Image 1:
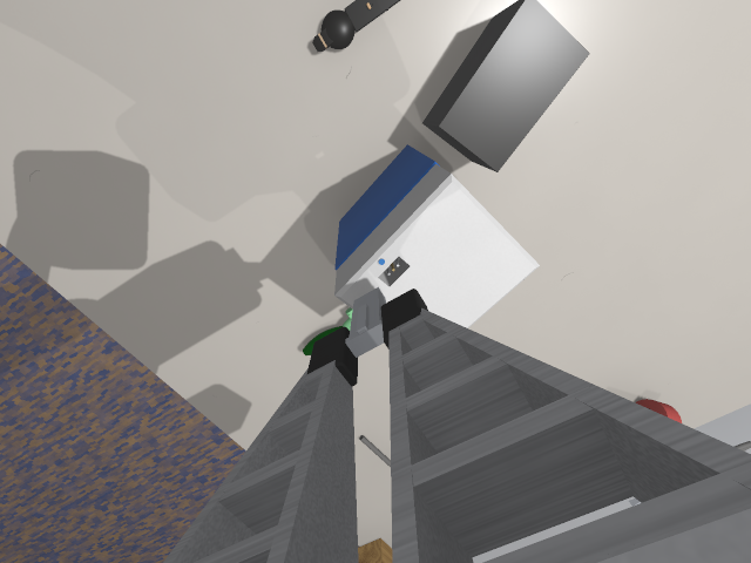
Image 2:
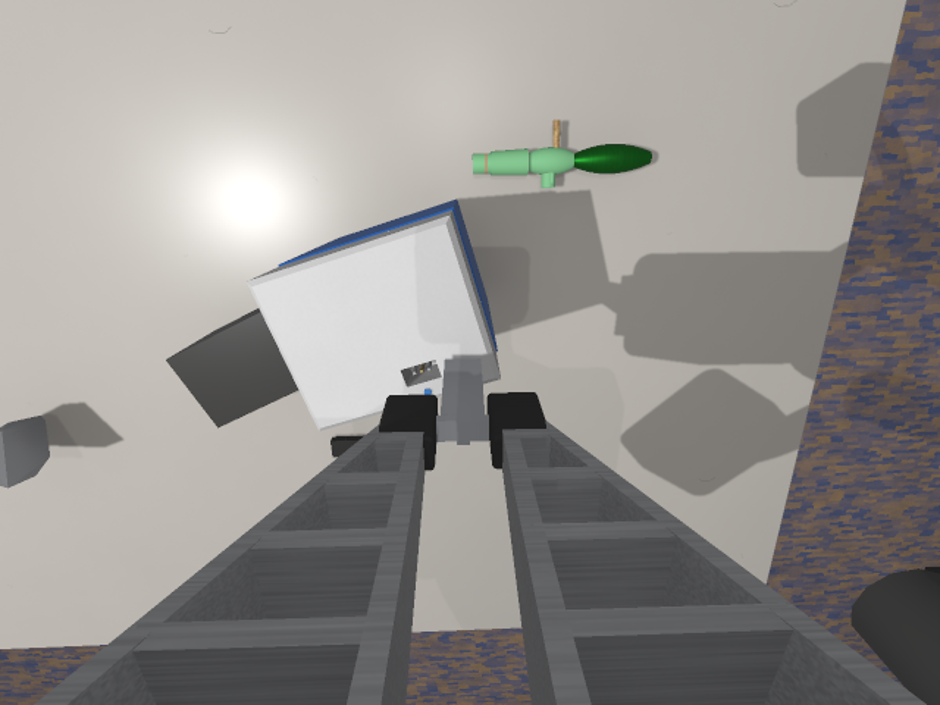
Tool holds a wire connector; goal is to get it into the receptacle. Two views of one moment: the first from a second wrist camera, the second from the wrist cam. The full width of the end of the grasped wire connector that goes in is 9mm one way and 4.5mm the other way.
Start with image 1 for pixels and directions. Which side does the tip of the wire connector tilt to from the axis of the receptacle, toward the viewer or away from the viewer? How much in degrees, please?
6° away
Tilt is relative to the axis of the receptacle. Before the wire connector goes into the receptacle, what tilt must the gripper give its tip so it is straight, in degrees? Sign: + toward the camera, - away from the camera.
+6°
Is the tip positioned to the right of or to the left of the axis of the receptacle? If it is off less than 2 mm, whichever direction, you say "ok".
Left
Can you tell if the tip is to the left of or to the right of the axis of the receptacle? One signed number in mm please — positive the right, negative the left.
-9.1
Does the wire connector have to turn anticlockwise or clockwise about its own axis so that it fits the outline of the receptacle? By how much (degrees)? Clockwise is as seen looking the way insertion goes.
17° anticlockwise
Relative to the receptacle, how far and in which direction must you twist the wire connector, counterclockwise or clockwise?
Twist it 17° counterclockwise.
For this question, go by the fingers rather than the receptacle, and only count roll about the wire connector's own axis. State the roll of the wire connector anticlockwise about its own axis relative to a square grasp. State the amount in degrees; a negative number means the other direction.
0
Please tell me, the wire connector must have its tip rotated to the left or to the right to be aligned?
To the left.
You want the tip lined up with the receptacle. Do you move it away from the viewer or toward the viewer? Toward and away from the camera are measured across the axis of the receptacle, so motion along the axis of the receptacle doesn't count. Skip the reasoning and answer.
Toward
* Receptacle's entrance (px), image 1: (394, 271)
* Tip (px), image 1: (369, 299)
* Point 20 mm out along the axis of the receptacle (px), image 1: (402, 302)
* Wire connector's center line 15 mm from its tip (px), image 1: (369, 319)
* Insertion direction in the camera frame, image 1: [-0.06, -0.42, 0.90]
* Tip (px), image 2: (463, 366)
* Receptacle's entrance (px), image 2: (421, 373)
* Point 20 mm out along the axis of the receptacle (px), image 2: (412, 409)
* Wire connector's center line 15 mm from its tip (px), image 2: (462, 398)
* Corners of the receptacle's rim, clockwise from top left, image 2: (400, 370), (435, 359), (441, 377), (406, 387)
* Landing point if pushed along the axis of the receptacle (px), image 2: (463, 362)
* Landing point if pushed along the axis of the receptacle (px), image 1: (369, 295)
